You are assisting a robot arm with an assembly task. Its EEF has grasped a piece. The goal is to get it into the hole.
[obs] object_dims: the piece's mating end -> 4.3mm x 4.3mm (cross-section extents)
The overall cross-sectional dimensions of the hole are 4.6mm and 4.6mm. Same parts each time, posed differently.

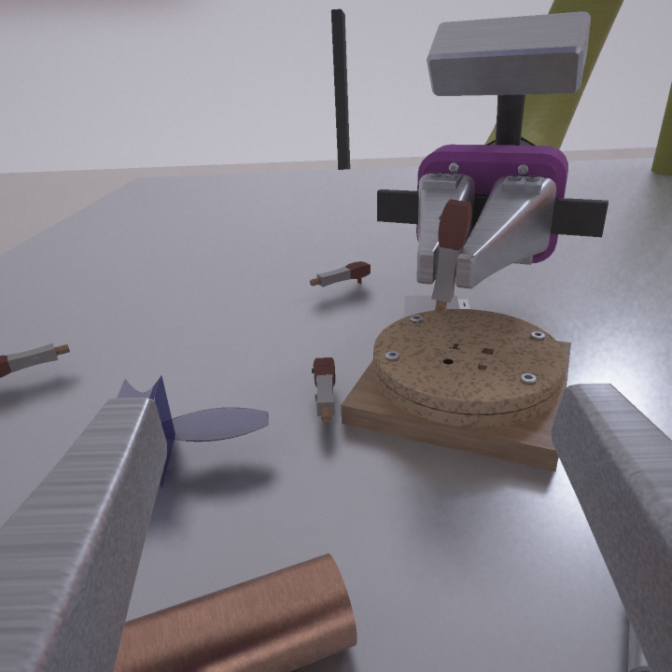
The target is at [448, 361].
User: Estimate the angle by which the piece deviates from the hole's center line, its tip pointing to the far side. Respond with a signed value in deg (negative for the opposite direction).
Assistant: 2
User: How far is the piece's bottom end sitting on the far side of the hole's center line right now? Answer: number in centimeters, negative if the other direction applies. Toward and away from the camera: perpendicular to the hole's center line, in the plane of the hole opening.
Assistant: -0.6
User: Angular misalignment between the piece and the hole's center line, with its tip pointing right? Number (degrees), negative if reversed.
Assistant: -6
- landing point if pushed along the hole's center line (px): [437, 367]
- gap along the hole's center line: 2.7 cm

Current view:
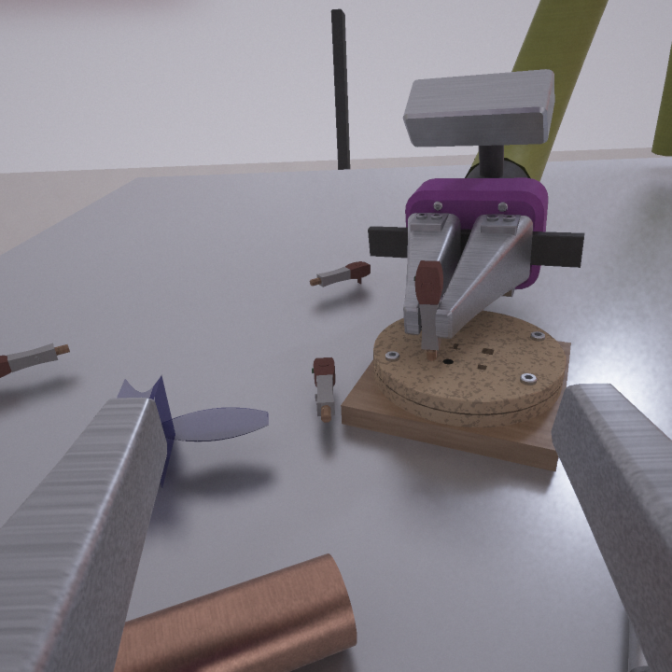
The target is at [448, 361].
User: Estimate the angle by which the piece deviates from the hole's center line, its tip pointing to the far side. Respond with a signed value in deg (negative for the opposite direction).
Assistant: 4
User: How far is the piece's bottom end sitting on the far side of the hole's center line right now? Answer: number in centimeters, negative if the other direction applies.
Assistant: 0.2
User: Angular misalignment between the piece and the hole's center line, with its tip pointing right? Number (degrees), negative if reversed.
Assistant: 3
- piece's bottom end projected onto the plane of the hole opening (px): [431, 358]
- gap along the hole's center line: 0.0 cm

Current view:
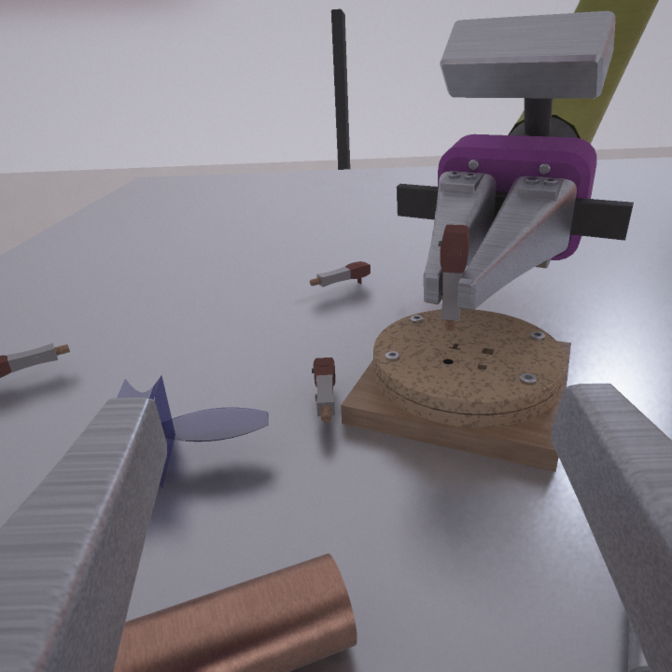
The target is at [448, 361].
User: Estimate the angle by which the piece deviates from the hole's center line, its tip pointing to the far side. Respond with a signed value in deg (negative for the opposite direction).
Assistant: 10
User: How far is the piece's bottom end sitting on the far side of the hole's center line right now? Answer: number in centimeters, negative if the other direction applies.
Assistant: -0.4
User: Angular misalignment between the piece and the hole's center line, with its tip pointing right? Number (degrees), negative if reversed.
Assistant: 0
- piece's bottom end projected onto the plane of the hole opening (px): [447, 366]
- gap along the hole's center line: 1.9 cm

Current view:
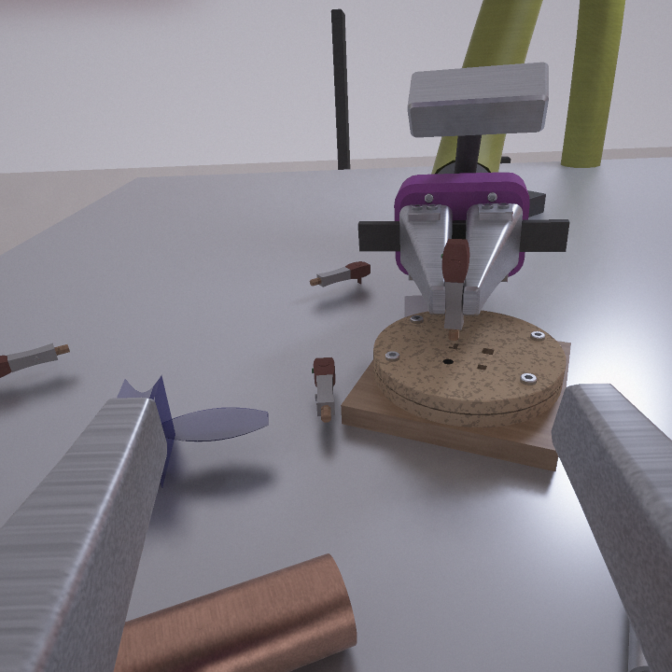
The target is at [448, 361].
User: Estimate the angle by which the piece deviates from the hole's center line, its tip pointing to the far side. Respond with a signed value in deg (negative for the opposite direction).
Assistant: 1
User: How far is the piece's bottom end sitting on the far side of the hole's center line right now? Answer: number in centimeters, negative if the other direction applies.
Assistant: 1.0
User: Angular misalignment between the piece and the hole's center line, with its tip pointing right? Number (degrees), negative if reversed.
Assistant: 1
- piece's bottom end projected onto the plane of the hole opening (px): [452, 350]
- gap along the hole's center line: 0.6 cm

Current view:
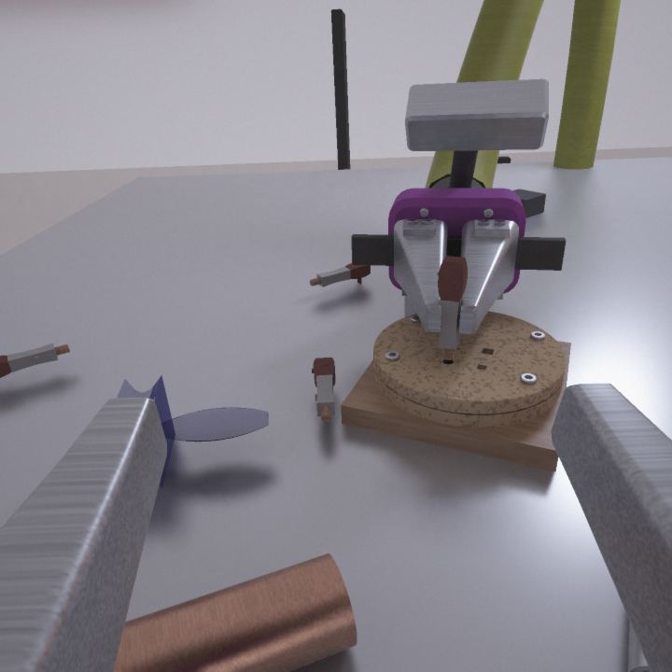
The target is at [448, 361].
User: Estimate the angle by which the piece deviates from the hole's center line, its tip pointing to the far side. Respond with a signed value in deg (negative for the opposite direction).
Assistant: 0
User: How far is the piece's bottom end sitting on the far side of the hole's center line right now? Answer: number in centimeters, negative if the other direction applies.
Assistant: 0.0
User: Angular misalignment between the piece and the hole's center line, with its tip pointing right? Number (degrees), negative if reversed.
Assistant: 0
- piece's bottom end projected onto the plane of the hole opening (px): [448, 361]
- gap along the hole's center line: 0.2 cm

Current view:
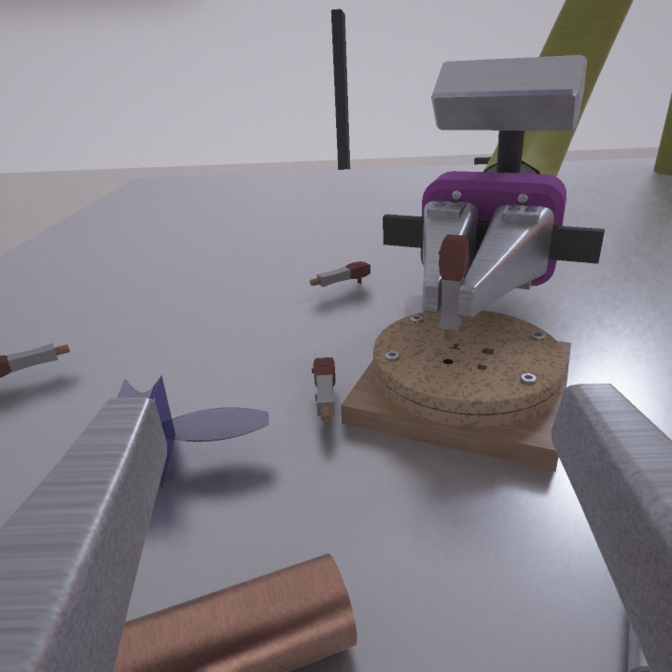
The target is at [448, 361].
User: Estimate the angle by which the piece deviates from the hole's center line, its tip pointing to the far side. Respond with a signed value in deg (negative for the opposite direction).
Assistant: 0
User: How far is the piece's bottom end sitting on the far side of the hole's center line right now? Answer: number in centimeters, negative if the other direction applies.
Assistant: 0.0
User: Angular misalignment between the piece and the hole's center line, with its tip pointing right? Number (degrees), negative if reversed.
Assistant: 0
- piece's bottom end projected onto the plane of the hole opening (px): [448, 361]
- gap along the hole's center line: 1.1 cm

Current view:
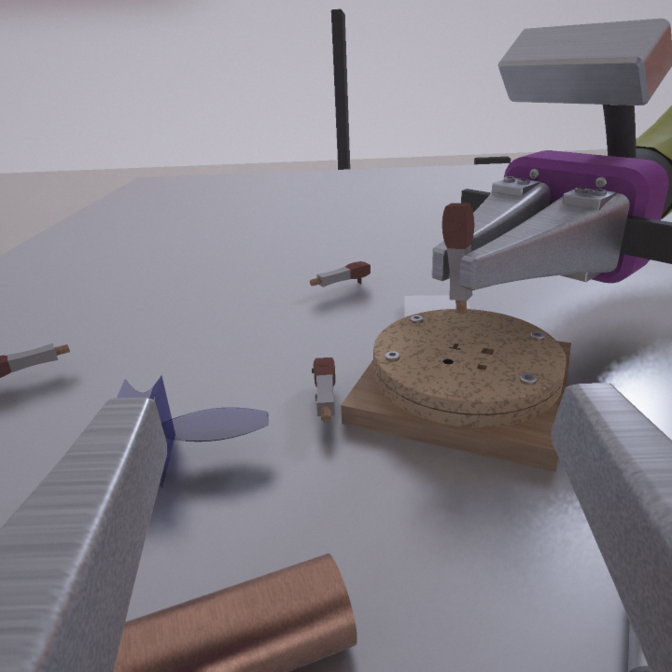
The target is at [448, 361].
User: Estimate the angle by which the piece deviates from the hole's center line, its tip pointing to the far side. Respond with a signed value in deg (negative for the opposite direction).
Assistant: -3
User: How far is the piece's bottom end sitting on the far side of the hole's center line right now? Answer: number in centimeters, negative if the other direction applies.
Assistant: 0.4
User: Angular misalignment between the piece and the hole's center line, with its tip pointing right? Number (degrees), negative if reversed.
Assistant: 5
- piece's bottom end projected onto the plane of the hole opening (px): [458, 357]
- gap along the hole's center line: 2.3 cm

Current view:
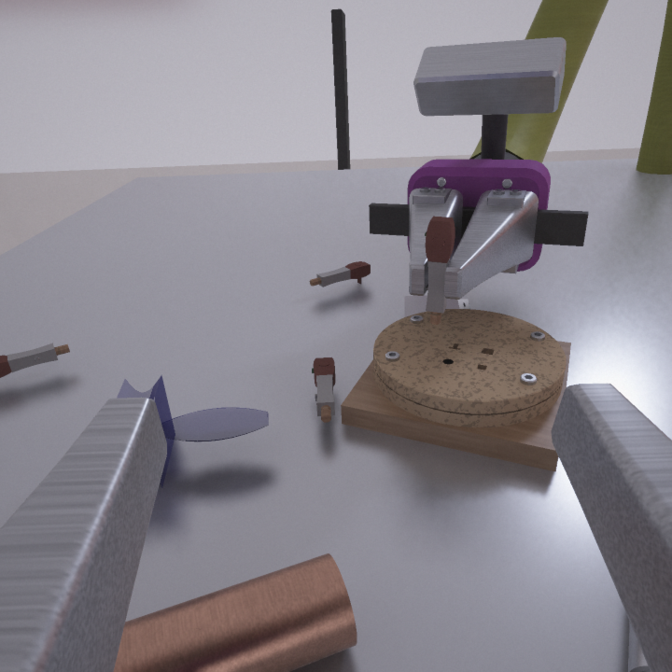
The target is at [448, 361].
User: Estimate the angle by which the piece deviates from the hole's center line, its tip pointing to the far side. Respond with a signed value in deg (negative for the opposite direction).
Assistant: 0
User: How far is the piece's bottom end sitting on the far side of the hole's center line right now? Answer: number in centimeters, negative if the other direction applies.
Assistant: 0.3
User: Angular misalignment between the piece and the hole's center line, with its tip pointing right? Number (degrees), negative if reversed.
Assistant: -1
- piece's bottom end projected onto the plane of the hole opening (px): [433, 357]
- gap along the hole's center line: 1.8 cm
